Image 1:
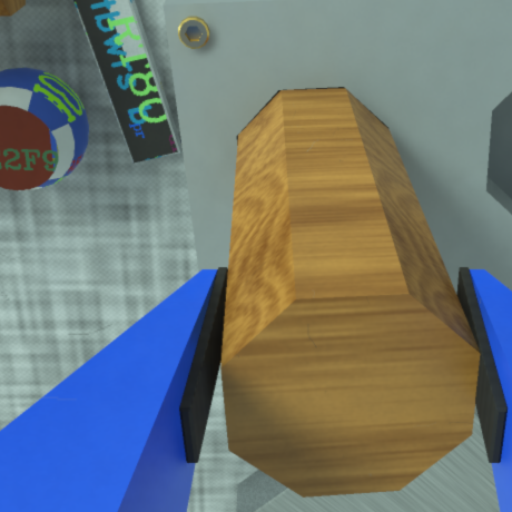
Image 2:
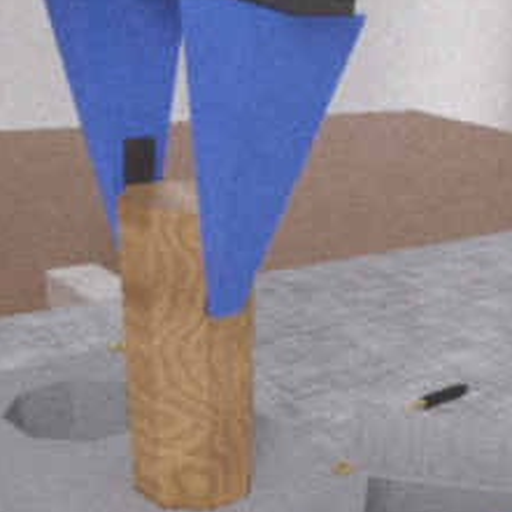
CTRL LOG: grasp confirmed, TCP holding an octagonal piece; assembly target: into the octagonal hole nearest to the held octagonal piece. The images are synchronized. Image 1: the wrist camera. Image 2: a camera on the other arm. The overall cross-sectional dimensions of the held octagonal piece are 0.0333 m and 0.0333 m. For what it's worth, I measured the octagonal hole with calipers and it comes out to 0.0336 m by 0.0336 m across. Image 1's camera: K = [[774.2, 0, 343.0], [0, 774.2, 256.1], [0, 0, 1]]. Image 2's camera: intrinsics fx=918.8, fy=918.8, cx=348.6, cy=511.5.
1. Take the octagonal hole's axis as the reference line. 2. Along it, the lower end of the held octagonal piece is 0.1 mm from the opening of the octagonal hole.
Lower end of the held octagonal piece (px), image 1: [315, 161]
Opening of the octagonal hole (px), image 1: [314, 161]
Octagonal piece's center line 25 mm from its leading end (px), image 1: [322, 210]
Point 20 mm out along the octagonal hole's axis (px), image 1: [320, 199]
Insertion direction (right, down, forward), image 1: [-0.09, -0.49, 0.87]
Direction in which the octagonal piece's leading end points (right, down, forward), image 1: [-0.09, -0.49, 0.87]
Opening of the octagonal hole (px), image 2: [194, 480]
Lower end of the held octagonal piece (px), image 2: [194, 480]
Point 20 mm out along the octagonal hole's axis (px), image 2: [193, 420]
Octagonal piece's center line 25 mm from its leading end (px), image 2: [192, 404]
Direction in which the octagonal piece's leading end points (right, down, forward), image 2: [-0.07, 0.85, 0.52]
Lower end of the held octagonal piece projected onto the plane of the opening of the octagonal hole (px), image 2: [194, 480]
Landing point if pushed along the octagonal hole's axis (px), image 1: [315, 161]
